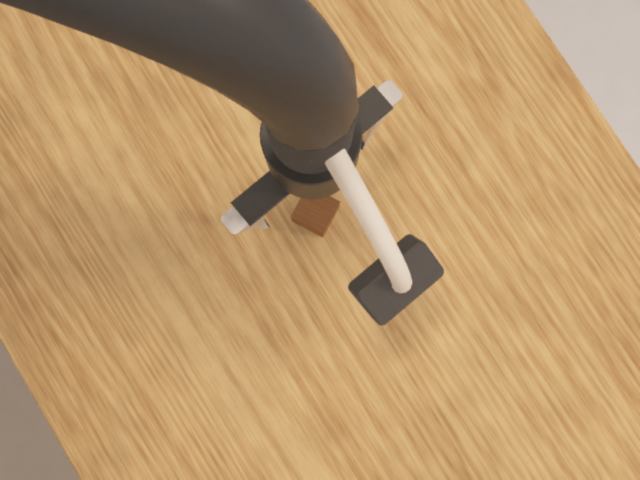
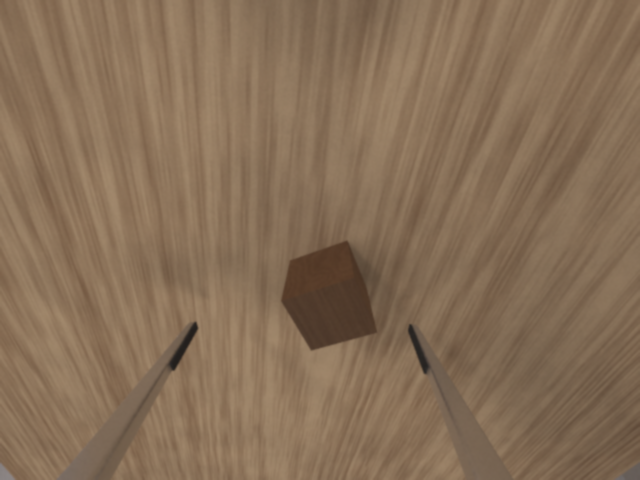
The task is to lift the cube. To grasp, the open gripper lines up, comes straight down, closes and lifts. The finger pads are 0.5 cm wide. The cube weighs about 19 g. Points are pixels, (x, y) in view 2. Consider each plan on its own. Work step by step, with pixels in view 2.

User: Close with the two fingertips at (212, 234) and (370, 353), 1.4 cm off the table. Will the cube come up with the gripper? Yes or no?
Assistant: Way in: clear.
The fingers overlap it by 1.7 cm from their tips.
They meet a corner or a slope.
That's too steep for friction to hold.
Answer: No

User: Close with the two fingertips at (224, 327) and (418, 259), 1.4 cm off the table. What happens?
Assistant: Way in: clear.
The fingers overlap it by 1.8 cm from their tips.
Width at the pads: 3.1 cm
Once gripped, the pads press on it head-on.
Weight: about 19 g
Center of mass: (330, 293), 0.1 cm horizontally from the middle of where it's gripped
The pads can hold that.
Answer: It's held firmly, and lifts cleanly.

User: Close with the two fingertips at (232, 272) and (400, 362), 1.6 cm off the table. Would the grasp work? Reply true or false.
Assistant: Way in: clear.
The fingers overlap it by 1.6 cm from their tips.
They meet a corner or a slope.
That's too steep for friction to hold.
Answer: false

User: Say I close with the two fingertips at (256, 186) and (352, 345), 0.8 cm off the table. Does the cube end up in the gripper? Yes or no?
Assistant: Way in: clear.
The fingers overlap it by 2.4 cm from their tips.
Width at the pads: 3.1 cm
Once gripped, the pads press on it about 5° from head-on.
Weight: about 19 g
Center of mass: (330, 293), 0.7 cm horizontally from the middle of where it's gripped
The pads can hold that.
Answer: Yes

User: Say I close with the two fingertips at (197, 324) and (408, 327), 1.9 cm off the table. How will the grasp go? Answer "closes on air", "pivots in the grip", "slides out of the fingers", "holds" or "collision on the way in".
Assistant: Way in: clear.
The fingers overlap it by 1.2 cm from their tips.
They meet a corner or a slope.
That's too steep for friction to hold.
Answer: slides out of the fingers

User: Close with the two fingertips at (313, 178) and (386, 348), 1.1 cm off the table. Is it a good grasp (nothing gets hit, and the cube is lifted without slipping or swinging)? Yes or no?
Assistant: Way in: clear.
The fingers overlap it by 2.1 cm from their tips.
Width at the pads: 3.1 cm
Once gripped, the pads press on it head-on.
Weight: about 19 g
Center of mass: (330, 293), 1.5 cm horizontally from the middle of where it's gripped
The pads can hold that.
Answer: Yes

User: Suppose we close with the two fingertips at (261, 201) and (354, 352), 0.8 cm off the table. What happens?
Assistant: Way in: clear.
The fingers overlap it by 2.4 cm from their tips.
Width at the pads: 3.1 cm
Once gripped, the pads press on it head-on.
Weight: about 19 g
Center of mass: (330, 293), 0.8 cm horizontally from the middle of where it's gripped
The pads can hold that.
Answer: It's held firmly, and lifts cleanly.

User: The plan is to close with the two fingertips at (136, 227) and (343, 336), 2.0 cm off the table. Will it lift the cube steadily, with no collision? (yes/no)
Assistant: Way in: clear.
The fingers overlap it by 1.2 cm from their tips.
They only catch its edge, so the first finger pushes it aside.
Answer: no
